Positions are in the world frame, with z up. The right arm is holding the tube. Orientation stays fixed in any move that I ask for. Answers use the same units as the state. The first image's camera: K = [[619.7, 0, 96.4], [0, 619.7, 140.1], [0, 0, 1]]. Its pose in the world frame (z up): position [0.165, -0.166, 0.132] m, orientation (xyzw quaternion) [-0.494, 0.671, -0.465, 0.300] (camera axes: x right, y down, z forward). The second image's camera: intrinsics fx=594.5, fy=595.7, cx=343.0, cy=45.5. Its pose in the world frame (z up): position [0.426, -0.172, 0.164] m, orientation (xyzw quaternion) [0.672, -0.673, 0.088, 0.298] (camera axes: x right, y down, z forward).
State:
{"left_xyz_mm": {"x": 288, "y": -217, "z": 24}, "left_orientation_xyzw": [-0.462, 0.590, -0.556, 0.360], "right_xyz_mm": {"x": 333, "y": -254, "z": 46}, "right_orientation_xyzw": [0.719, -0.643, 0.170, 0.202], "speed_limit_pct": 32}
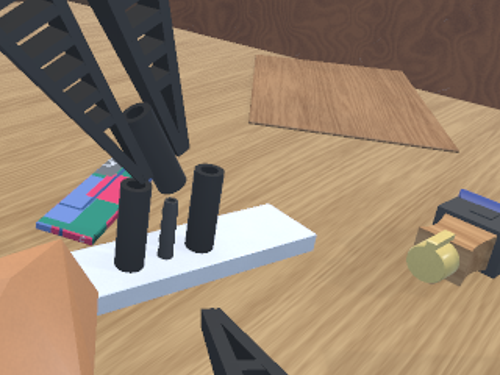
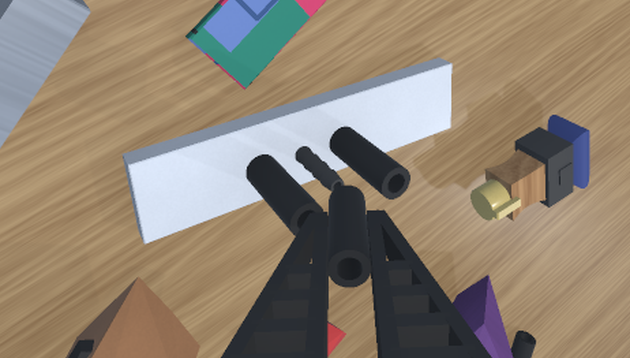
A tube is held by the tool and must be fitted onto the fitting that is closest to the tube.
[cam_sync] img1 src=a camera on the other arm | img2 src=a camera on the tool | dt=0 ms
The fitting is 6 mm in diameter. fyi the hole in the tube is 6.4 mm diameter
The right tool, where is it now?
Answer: {"x": 333, "y": -254, "z": 46}

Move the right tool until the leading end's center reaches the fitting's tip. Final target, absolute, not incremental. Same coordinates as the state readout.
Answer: {"x": 334, "y": -255, "z": 39}
